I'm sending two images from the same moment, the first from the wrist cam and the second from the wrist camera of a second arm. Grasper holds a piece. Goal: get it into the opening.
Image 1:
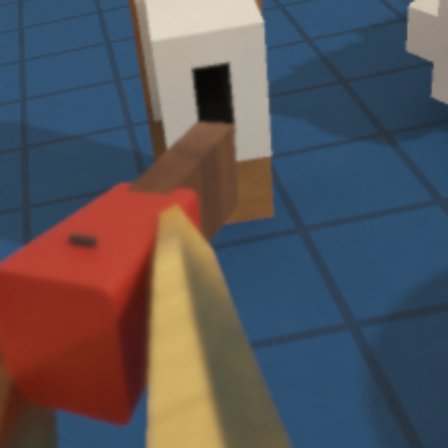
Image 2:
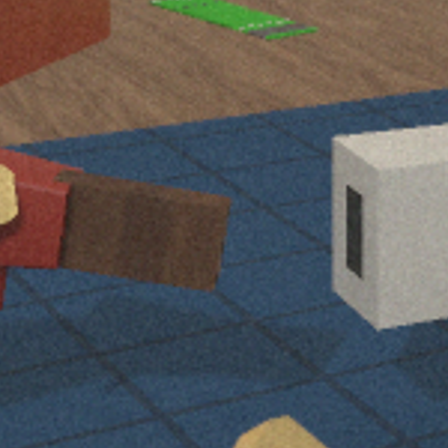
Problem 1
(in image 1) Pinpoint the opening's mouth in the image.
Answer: (214, 101)
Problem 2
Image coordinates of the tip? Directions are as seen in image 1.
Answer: (218, 162)
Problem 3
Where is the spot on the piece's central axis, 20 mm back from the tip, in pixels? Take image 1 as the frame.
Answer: (167, 222)
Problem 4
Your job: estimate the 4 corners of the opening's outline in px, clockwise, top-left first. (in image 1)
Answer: (191, 68), (229, 61), (235, 132), (199, 138)
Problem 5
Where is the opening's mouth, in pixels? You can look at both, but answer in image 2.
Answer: (354, 232)
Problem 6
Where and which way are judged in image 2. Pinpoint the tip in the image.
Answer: (222, 244)
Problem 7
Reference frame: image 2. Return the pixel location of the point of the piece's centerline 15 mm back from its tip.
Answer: (120, 227)
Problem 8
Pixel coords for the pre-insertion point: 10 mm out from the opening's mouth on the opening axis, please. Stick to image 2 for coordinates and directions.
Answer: (292, 241)
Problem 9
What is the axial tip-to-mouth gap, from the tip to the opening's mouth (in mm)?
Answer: 20.3
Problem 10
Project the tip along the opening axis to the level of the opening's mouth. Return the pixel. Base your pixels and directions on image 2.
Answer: (350, 226)
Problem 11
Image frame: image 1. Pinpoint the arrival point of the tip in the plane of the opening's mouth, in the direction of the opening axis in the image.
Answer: (204, 101)
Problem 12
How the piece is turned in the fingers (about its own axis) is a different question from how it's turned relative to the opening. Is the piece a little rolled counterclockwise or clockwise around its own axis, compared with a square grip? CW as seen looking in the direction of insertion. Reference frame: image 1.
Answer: Clockwise
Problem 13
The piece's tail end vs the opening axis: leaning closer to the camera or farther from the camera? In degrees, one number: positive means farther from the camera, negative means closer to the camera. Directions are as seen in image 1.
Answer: -14
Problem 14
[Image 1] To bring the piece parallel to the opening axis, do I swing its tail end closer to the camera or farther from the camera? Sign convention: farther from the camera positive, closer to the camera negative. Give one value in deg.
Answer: 14
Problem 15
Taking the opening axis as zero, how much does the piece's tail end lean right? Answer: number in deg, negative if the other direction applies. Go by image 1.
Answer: -25
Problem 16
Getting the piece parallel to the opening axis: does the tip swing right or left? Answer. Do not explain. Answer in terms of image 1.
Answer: Left
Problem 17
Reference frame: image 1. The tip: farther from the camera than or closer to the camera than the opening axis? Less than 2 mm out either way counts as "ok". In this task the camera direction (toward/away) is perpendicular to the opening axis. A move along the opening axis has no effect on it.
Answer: ok
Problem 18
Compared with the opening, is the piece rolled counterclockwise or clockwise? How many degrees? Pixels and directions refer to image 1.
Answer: 1° clockwise
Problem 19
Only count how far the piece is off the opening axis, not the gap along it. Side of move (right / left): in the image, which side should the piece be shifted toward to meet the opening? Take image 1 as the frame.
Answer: Right
